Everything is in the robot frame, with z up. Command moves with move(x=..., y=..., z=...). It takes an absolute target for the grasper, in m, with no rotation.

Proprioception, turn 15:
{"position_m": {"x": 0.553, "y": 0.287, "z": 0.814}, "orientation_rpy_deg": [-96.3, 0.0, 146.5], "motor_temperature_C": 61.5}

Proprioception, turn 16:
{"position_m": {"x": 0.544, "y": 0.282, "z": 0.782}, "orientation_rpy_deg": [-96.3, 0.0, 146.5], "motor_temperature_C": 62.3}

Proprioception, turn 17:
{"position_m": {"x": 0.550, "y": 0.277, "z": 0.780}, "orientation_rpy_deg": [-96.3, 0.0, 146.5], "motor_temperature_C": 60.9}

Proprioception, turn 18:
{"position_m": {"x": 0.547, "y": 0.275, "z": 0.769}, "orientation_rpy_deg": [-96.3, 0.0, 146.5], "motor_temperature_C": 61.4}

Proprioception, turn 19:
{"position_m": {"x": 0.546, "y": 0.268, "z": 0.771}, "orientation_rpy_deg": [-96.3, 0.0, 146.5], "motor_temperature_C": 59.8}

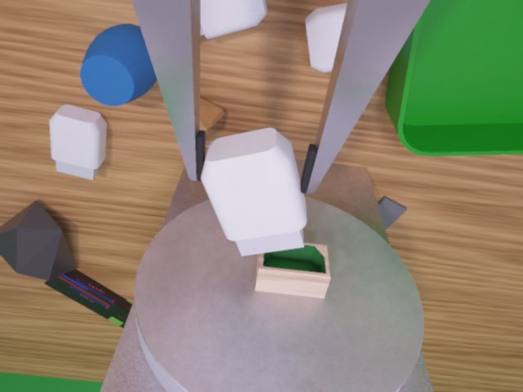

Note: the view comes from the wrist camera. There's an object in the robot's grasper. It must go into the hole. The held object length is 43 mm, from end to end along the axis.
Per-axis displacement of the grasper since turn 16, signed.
{"x": 0.002, "y": -0.014, "z": -0.011}
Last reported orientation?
[-96.3, 0.0, 146.5]
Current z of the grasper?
0.771 m
